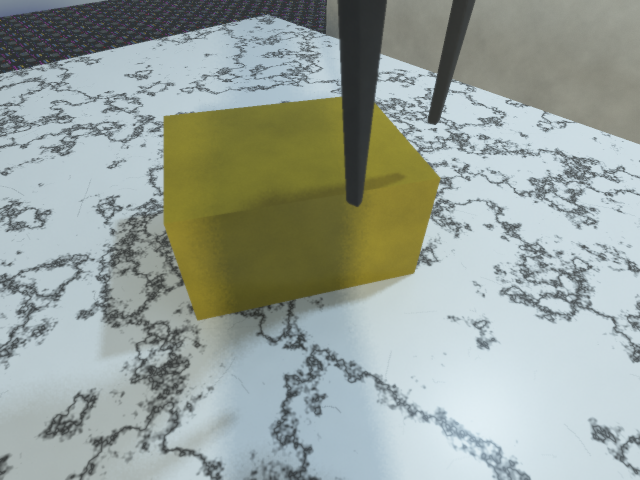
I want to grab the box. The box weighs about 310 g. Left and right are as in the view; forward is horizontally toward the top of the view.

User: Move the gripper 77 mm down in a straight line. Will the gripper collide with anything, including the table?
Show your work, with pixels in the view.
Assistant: Path of the gripper's tip: [398, 157] to [378, 272]
Height above the table: 105 mm to 28 mm
After 28 mm, a finger hits the box at [424, 171].
Answer: Yes
